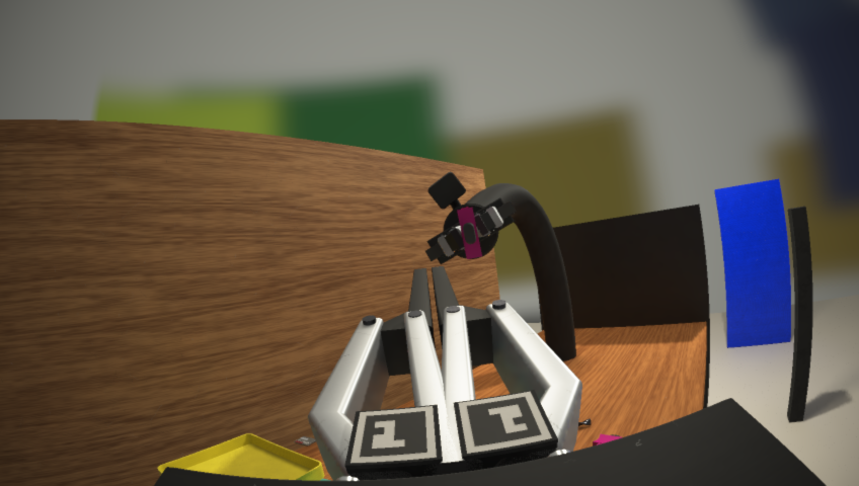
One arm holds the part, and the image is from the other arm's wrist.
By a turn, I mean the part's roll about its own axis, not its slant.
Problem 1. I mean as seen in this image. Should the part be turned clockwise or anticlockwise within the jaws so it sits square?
Anticlockwise
